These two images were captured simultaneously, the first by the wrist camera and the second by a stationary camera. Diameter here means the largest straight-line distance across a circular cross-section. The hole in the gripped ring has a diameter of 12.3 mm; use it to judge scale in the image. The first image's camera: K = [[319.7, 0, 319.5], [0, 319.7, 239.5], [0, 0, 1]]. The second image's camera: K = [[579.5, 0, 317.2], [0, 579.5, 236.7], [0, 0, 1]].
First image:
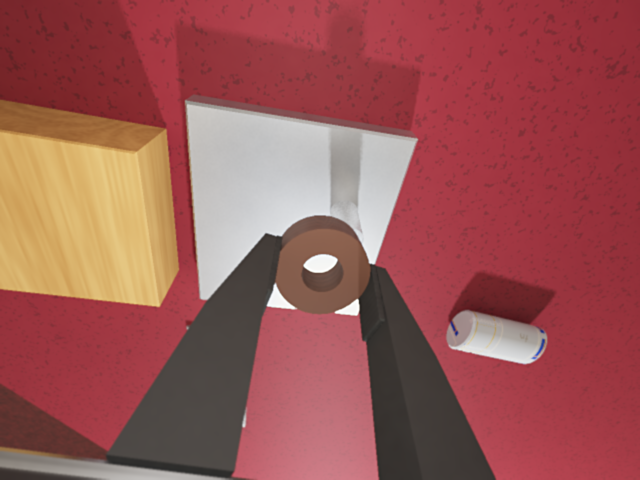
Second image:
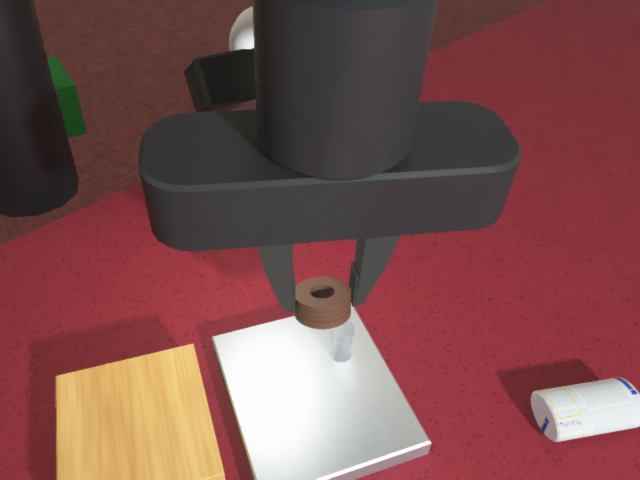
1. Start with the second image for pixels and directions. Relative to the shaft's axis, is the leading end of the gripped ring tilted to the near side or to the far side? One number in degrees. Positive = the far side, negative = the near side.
-12

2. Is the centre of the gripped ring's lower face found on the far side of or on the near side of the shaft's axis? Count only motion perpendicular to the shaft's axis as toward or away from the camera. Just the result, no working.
near side

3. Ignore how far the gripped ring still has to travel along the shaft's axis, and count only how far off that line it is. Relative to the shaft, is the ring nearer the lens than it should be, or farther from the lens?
Nearer

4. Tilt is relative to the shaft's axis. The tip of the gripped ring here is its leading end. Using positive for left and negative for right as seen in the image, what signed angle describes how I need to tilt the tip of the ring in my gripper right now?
4°

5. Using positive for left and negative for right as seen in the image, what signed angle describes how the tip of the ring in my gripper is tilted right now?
-4°

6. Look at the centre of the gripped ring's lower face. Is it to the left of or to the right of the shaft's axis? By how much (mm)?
11.2 mm left

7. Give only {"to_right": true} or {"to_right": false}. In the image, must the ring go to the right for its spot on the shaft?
{"to_right": true}
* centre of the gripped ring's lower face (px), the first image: (319, 255)
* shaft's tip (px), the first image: (348, 241)
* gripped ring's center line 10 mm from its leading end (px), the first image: (321, 270)
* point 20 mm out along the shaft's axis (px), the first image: (353, 277)
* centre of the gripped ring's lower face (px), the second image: (322, 312)
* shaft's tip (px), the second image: (343, 328)
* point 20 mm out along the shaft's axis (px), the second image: (346, 301)
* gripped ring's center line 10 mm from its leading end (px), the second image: (322, 295)
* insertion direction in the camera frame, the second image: [-0.04, 0.77, 0.64]
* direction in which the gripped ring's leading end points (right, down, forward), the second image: [0.02, 0.89, 0.46]
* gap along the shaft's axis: 13.4 mm
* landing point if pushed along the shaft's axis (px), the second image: (321, 330)
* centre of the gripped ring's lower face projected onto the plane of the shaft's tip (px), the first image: (318, 232)

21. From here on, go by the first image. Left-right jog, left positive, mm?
-10.4 mm

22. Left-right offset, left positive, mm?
10.4 mm
